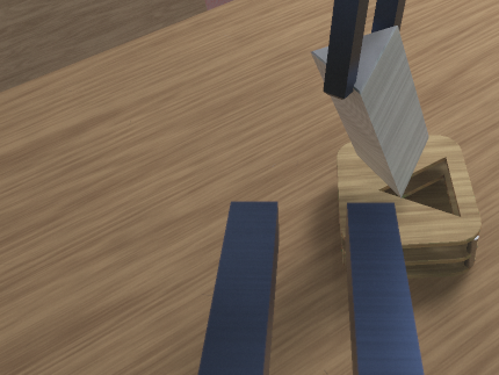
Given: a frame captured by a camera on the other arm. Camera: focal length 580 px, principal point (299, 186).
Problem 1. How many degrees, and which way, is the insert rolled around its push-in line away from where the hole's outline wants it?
30° clockwise.
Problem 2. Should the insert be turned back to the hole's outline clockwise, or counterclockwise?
counterclockwise
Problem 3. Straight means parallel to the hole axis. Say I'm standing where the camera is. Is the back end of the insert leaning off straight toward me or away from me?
Toward
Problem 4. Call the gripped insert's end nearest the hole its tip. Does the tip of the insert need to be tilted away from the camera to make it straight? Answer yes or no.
no
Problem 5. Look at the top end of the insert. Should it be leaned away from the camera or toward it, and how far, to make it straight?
Away from the camera, 12 degrees
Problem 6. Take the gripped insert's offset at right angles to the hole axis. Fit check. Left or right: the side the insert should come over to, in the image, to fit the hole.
Right
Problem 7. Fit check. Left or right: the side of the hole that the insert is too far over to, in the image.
Left
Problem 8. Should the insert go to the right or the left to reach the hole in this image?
The right
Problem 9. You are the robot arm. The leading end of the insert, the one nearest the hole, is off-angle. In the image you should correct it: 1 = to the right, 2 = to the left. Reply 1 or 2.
2
